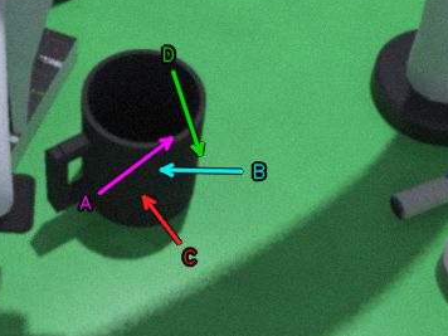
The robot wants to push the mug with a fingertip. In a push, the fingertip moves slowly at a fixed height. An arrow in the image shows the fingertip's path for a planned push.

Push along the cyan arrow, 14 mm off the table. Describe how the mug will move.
It slides along with almost no turn.

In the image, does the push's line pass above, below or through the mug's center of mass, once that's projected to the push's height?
Through it

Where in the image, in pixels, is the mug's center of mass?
(132, 149)

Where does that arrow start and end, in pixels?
From (241, 171) to (161, 169)
